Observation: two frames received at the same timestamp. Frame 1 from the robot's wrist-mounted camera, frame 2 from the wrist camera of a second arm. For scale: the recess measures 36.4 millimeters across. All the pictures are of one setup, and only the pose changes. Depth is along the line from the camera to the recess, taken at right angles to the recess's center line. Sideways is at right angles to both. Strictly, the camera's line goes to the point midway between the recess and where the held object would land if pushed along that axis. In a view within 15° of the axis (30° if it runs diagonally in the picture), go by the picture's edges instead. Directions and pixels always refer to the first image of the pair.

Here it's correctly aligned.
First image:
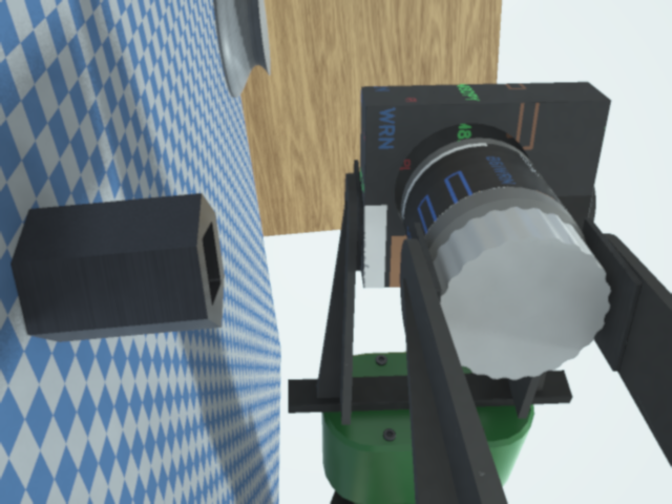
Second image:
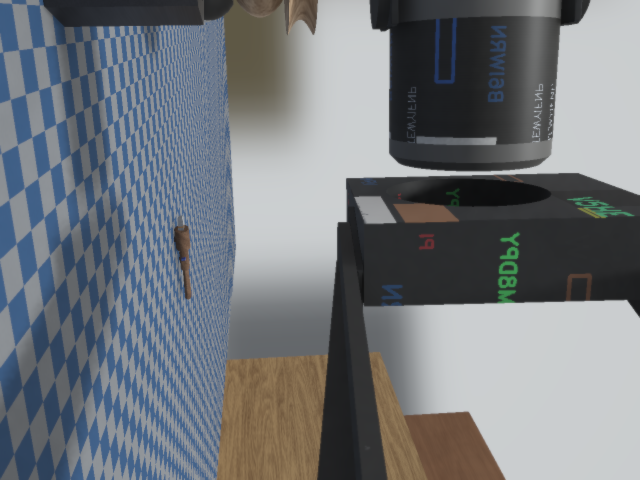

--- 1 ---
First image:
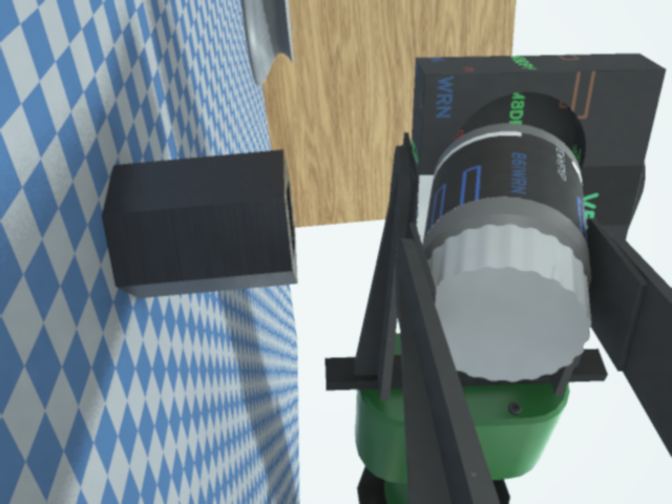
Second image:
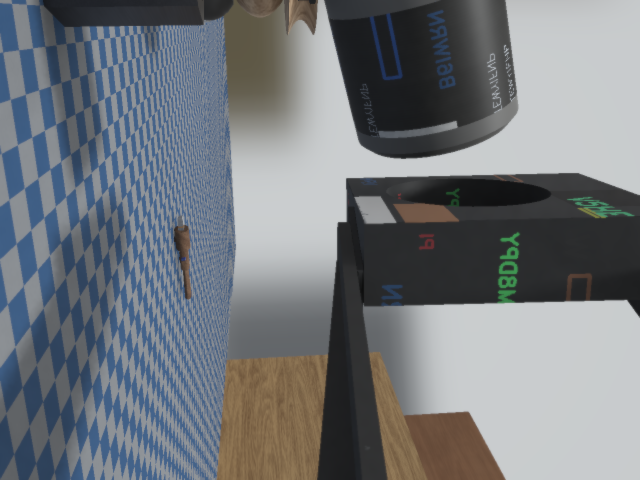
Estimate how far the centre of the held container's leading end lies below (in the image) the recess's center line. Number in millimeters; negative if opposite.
-0.2
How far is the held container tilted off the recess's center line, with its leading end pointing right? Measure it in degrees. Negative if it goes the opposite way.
13.7
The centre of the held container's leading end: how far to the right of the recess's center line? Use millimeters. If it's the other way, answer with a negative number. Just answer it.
-6.9
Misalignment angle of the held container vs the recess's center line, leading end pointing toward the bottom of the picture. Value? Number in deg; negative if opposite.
-12.5
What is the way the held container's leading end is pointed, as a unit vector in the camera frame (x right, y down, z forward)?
[0.20, -0.67, 0.72]

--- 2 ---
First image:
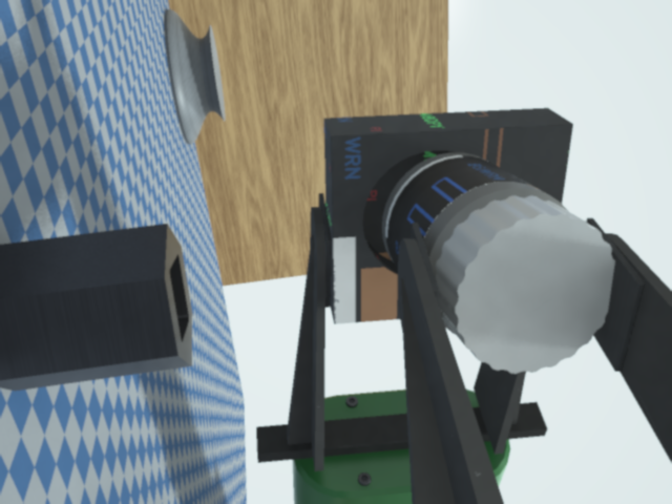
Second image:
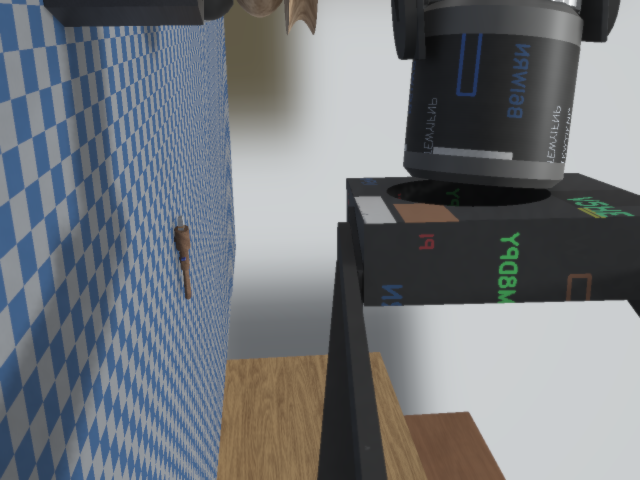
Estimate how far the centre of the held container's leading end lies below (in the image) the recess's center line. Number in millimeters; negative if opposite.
-0.7
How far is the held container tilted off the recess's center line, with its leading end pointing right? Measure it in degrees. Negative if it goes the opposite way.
-5.3
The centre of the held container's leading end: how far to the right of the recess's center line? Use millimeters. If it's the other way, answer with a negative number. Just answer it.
3.1
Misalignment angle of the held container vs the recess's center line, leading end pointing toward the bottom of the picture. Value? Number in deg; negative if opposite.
5.1
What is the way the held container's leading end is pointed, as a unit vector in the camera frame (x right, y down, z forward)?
[-0.21, -0.35, 0.91]
